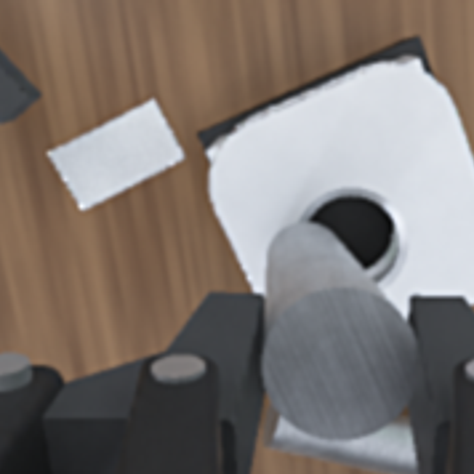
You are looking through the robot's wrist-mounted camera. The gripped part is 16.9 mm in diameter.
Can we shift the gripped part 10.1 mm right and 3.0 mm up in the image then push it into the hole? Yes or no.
No. Tilt the gripped part's tail end 3° left and 8° down in the image, pivoting on its tip. Then make that move, and push it straight in.
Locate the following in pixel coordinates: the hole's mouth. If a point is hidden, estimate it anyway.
(351, 245)
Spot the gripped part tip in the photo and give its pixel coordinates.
(305, 261)
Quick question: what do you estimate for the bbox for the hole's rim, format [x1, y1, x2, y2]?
[301, 195, 400, 292]
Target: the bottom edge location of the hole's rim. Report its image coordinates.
(351, 292)
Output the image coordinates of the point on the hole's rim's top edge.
(351, 195)
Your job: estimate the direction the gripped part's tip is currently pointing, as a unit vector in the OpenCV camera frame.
[-0.10, -0.25, 0.96]
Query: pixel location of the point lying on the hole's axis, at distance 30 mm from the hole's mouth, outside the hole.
(357, 284)
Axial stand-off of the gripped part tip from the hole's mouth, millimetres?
Hard to tell from nearly end-on: probably 0 to 9 mm. A look from the side would settle it.
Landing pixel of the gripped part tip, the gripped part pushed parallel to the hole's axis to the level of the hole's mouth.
(305, 259)
